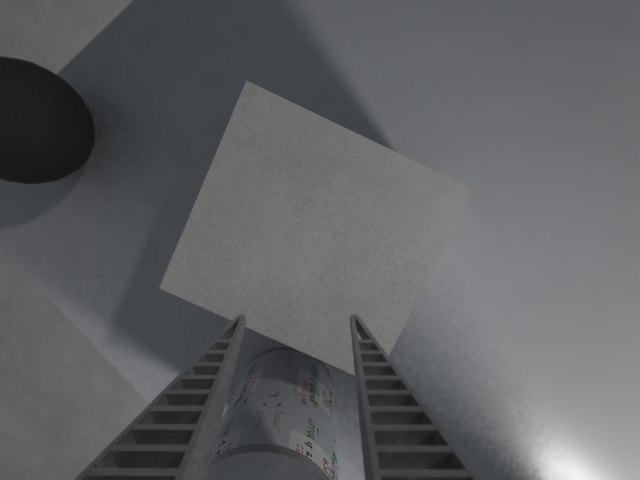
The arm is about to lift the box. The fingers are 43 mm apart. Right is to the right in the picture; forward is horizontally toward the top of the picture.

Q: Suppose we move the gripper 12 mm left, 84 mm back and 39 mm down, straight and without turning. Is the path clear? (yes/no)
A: no

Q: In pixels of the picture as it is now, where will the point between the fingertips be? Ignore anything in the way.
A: [281, 441]

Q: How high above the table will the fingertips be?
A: 76 mm
